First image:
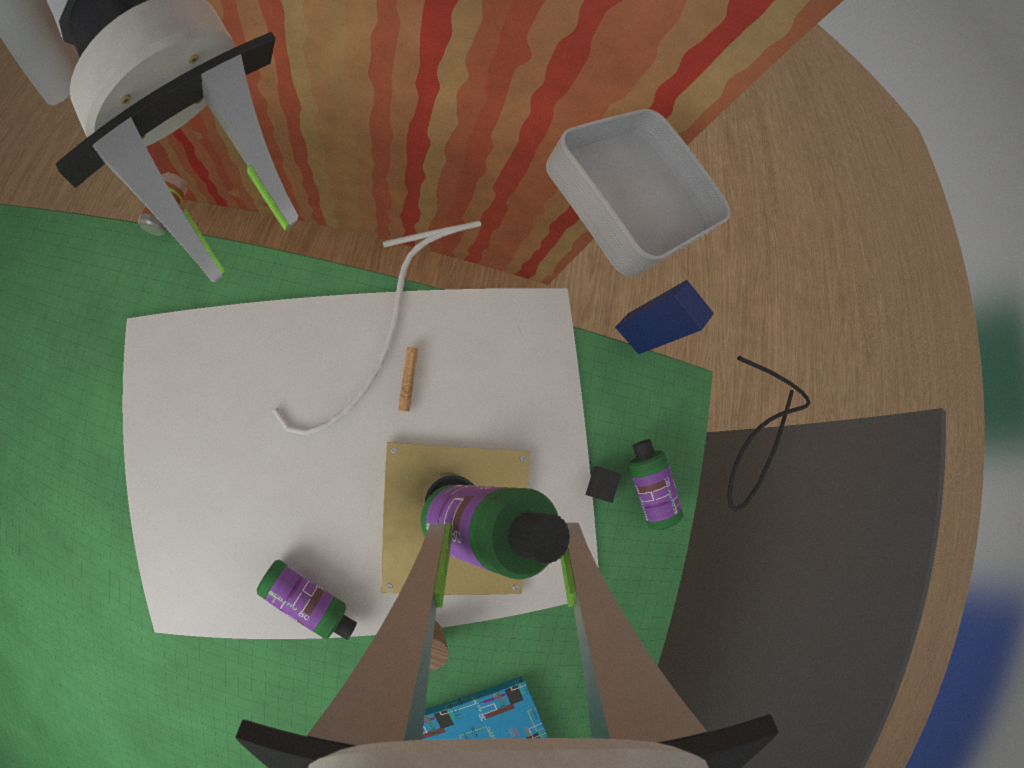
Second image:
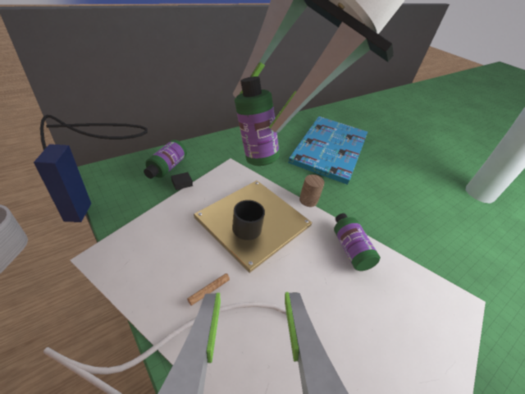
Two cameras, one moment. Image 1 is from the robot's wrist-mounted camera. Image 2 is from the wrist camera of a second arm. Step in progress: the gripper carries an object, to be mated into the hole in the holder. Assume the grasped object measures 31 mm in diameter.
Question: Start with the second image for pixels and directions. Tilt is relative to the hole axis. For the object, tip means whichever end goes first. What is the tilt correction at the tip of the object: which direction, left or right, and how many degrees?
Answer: Left, 16°
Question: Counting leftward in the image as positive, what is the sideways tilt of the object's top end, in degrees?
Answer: 16°
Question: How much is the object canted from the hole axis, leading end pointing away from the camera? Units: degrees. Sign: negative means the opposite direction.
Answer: -8
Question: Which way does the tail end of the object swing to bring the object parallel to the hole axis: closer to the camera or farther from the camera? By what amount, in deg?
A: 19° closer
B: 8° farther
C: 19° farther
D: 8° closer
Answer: D
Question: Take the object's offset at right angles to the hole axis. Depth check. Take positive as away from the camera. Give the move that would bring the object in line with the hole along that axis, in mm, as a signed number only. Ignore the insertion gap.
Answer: +9.7
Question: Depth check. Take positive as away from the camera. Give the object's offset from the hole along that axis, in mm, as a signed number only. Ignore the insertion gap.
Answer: -9.7
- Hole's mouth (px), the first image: (453, 503)
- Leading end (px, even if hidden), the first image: (451, 519)
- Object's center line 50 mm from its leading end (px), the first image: (513, 532)
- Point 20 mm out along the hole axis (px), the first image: (457, 507)
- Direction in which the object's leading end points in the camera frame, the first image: [-0.54, 0.18, 0.82]
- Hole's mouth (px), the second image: (249, 210)
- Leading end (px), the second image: (263, 158)
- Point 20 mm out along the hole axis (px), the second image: (251, 198)
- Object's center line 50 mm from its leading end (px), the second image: (254, 105)
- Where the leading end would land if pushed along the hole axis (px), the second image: (253, 217)
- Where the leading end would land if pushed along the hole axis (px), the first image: (435, 497)
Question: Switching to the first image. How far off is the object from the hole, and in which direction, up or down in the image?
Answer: 3.9 mm up
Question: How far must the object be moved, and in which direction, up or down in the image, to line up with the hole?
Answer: 3.9 mm down
